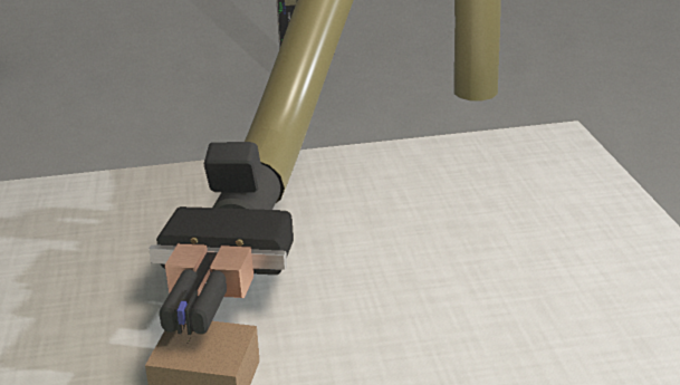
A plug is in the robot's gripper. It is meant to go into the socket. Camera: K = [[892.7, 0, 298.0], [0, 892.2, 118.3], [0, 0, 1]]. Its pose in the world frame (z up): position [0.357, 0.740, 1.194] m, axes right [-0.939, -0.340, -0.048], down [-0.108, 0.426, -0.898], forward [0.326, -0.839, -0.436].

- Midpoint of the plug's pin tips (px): [184, 328]
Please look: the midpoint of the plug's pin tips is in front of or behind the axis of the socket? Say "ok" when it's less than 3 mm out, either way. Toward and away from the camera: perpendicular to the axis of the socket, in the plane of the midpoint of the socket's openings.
In front
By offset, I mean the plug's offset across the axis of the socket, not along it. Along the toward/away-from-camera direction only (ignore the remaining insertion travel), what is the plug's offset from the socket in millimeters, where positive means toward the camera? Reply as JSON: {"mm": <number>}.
{"mm": 4}
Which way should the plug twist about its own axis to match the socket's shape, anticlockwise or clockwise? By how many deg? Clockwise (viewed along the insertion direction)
Can't tell exactly from this view: probably between 27° clockwise and 18° anticlockwise. A closer look or another angle would help.
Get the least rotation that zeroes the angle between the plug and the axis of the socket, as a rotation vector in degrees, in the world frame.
[6, 5, 0]
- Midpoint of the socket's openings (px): [188, 340]
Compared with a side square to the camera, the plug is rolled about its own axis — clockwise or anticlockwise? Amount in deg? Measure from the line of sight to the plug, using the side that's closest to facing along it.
Unclear from this view: probably between 38° clockwise and 7° anticlockwise. A closer look or another angle would help.
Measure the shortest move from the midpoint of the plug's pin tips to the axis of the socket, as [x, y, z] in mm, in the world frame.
[0.7, -4.4, 0.0]
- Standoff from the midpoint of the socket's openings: 14 mm
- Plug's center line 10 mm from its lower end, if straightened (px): [182, 315]
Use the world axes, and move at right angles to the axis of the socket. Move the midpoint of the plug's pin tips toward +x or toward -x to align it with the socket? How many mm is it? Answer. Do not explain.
+x, 1 mm
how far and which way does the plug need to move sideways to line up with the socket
2 mm right
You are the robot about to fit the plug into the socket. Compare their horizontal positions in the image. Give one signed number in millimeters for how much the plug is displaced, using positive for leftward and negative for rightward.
+2 mm
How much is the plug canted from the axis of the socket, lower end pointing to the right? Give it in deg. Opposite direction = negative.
-1
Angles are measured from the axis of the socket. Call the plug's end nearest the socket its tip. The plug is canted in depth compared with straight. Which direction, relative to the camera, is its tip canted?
Away from the camera
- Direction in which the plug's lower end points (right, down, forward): [0.01, 0.84, 0.55]
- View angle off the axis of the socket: 51°
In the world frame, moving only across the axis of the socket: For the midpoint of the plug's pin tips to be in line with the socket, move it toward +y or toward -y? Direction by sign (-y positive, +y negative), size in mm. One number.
4
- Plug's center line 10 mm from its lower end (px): [183, 316]
